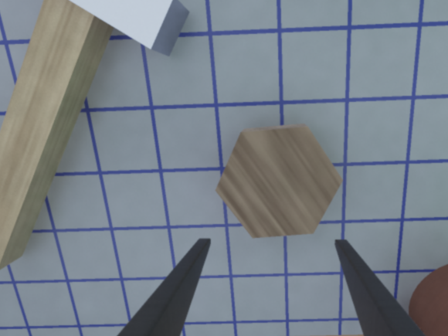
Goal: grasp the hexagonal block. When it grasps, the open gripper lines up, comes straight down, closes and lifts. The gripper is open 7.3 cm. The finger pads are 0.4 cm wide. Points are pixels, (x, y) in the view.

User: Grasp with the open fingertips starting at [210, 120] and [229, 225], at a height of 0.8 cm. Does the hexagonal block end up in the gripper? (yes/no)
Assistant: no
